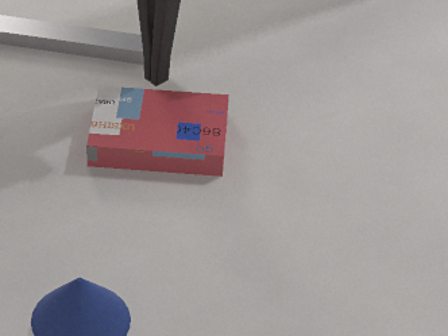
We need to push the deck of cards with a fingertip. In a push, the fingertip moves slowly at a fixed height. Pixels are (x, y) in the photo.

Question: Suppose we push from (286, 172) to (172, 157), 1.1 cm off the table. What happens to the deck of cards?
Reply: It slides, and turns clockwise by about 25° (seen from above).
